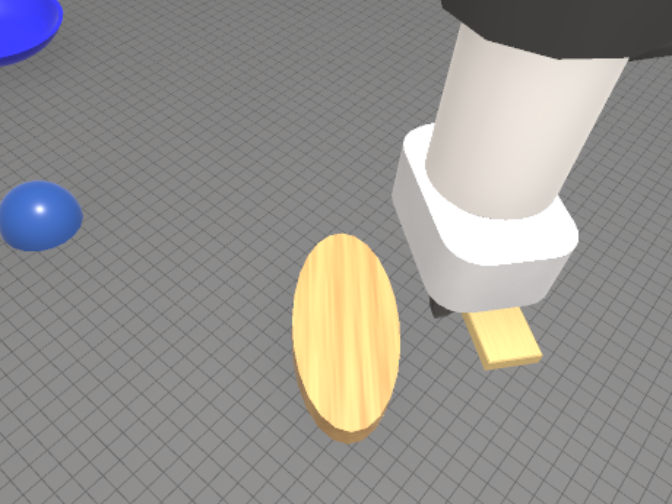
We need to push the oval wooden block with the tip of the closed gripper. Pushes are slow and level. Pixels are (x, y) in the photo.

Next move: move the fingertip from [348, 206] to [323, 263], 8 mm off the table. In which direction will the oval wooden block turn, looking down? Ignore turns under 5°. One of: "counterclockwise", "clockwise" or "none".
counterclockwise
